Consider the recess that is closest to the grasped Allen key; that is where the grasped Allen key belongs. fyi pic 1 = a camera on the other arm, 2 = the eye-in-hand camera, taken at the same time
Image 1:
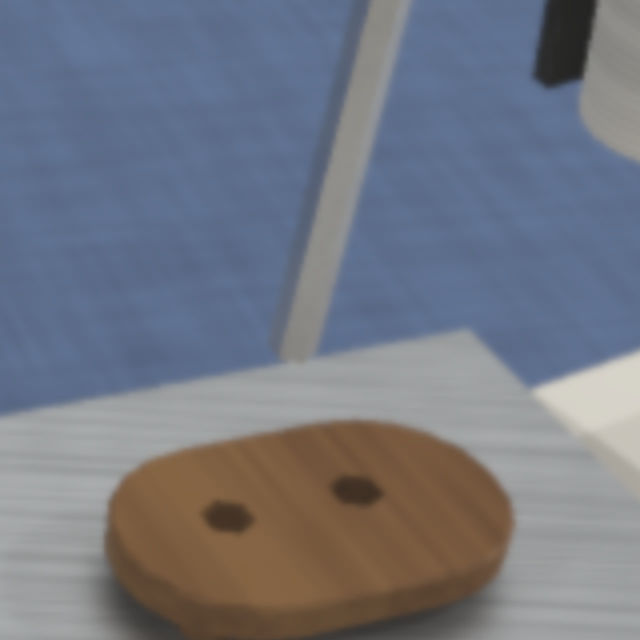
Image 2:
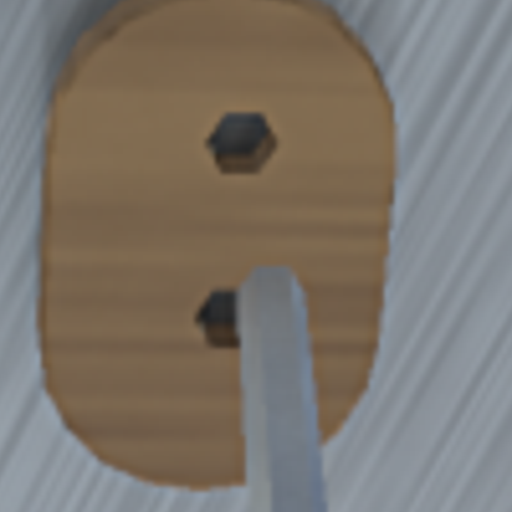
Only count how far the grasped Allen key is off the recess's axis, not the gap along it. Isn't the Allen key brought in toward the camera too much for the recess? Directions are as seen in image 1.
No

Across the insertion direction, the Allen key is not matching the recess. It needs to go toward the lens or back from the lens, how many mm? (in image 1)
Toward the lens, 1.8 mm.

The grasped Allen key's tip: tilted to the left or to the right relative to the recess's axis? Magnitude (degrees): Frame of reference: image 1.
3° left

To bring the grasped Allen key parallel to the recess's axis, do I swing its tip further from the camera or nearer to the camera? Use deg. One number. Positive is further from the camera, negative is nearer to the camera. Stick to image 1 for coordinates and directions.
-5

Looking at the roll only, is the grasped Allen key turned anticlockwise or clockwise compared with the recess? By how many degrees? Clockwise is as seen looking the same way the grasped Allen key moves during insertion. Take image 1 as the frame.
1° anticlockwise

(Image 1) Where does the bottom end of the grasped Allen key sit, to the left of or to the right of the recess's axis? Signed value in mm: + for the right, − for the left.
2.6

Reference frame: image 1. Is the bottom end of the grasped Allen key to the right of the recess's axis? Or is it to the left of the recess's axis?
Right
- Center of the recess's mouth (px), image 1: (227, 517)
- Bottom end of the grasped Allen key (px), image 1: (291, 350)
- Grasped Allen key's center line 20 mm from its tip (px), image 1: (344, 145)
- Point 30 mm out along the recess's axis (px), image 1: (283, 212)
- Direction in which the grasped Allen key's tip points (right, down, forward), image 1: [-0.08, 0.71, 0.70]
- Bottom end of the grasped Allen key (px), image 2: (270, 291)
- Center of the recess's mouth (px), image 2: (242, 143)
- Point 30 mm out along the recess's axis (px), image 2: (305, 340)
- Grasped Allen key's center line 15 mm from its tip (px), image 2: (279, 401)
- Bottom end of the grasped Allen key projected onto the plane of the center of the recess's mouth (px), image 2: (238, 188)
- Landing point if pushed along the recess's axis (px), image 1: (260, 510)
